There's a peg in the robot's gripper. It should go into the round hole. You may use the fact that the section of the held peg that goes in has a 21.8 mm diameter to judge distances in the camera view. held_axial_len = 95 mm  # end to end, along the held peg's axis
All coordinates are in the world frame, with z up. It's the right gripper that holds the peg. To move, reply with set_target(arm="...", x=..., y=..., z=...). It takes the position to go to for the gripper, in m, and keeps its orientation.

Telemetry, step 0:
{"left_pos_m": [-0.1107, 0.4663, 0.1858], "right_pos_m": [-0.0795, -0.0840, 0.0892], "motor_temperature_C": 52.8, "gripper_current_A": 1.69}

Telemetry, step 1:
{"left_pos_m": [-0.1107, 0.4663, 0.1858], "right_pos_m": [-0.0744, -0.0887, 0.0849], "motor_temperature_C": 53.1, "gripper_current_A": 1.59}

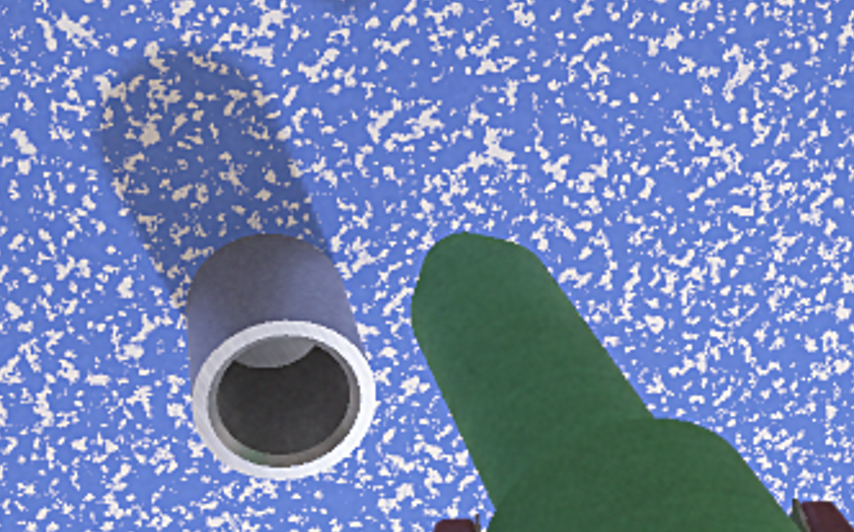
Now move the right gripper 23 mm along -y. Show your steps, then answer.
Now at [-0.0744, -0.0887, 0.0849]
Move by [0.0000, -0.0230, 0.0000]
x: -0.0744 + 0.0000 = -0.0744
y: -0.0887 - 0.0230 = -0.1117
z: 0.0849 + 0.0000 = 0.0849
=> set_target(arm="right", x=-0.0744, y=-0.1117, z=0.0849)
